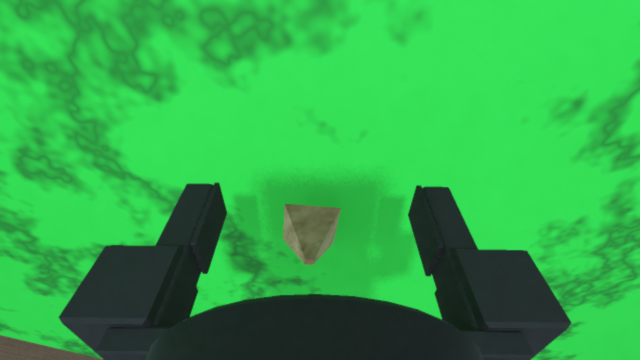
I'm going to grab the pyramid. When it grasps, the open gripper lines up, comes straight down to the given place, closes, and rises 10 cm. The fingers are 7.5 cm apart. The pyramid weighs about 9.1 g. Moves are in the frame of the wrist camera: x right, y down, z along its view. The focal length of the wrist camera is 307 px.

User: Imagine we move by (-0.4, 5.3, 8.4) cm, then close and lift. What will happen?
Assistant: The fingers miss it, and close on air.

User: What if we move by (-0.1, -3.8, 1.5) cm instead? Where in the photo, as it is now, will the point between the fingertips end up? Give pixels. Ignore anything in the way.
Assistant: (315, 111)

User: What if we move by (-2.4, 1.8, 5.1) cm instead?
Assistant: (276, 225)

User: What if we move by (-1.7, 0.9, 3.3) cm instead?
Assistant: (284, 213)

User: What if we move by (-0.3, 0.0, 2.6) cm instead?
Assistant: (312, 195)

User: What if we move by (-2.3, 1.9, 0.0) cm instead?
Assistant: (260, 247)

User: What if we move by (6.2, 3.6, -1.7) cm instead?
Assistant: (496, 306)

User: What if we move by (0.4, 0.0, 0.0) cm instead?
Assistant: (326, 199)

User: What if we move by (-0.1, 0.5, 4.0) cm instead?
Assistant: (316, 204)
